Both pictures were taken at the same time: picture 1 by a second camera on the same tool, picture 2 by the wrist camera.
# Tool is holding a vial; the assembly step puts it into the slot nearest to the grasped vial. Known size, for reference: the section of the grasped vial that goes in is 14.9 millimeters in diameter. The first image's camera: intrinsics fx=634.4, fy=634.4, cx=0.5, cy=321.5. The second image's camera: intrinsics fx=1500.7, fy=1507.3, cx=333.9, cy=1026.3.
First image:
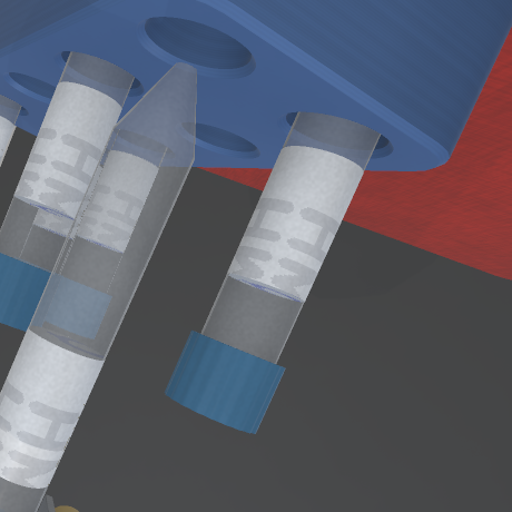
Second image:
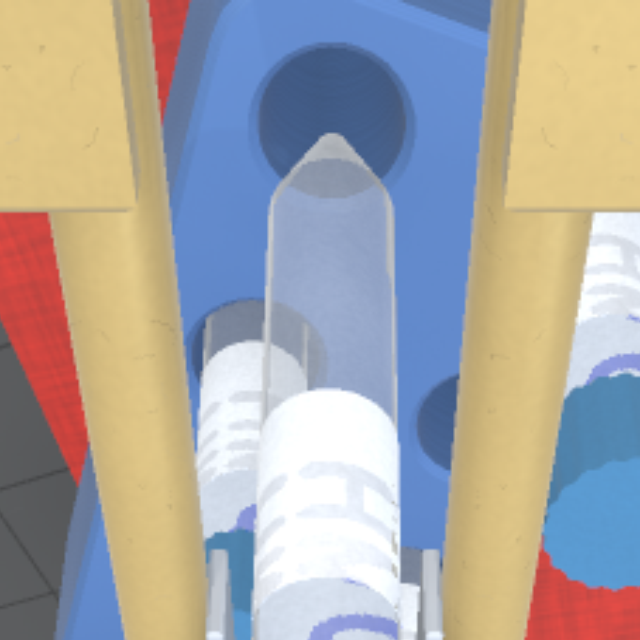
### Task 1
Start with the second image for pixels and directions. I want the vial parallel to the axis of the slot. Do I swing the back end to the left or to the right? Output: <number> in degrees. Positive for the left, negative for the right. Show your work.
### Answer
Tip at (332, 147)
50 mm back along its center line: (328, 441)
If it were straight, that would be at (331, 420)
The difference has a component of 3.2 px to the left
At about 9.35 px/mm, that's 3.2 / 9.35 = 0.3 mm
Its back end leans asin(0.3 / 50) = 0° that way
Answer: 0
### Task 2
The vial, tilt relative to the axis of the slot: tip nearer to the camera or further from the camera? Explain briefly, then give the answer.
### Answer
If it were straight, the vial would be seen about 30° from end-on
It's seen about 33° from end-on
Its back end leans 33 - 30 = 3° further from the camera, so its tip points nearer to the camera
Answer: nearer
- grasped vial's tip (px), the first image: (186, 67)
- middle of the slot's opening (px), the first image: (193, 49)
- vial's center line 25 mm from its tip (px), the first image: (125, 207)
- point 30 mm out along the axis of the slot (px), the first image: (123, 219)
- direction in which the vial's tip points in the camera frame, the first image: [0.38, -0.91, -0.16]
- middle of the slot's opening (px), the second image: (331, 131)
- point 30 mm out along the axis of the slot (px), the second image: (331, 283)
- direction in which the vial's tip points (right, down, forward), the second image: [0.01, -0.89, 0.45]
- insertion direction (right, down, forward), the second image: [0.00, -0.87, 0.50]
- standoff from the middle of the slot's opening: 2.9 mm
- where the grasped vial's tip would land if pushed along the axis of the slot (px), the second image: (332, 134)
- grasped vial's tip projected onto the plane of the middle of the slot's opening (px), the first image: (193, 50)
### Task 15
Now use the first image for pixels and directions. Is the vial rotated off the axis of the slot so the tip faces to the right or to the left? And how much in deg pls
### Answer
1° right
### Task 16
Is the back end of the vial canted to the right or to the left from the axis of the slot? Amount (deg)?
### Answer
1° left
